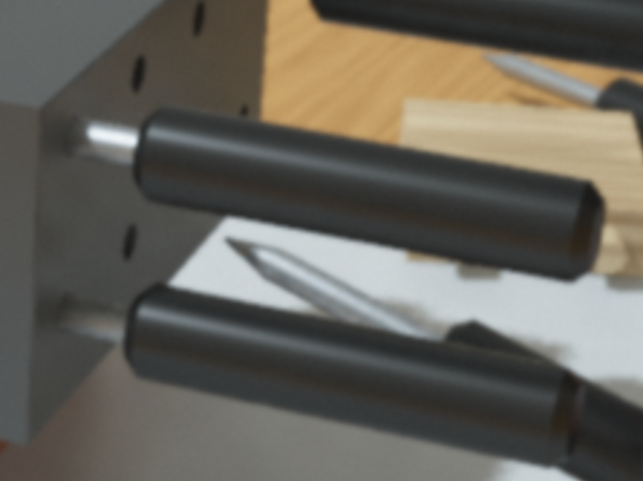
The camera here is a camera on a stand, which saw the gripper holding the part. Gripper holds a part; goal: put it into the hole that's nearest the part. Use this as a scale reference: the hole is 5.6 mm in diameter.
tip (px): [224, 238]
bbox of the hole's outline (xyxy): [123, 222, 136, 261]
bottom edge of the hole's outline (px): [126, 261]
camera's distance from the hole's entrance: 40.6 cm
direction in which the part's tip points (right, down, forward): [-0.84, -0.45, 0.31]
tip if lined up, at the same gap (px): [213, 258]
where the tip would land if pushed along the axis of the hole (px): [141, 221]
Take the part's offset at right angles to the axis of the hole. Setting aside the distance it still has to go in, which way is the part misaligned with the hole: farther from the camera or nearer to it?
Farther
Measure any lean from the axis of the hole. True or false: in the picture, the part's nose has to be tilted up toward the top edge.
False
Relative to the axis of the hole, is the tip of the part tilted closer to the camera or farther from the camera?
closer
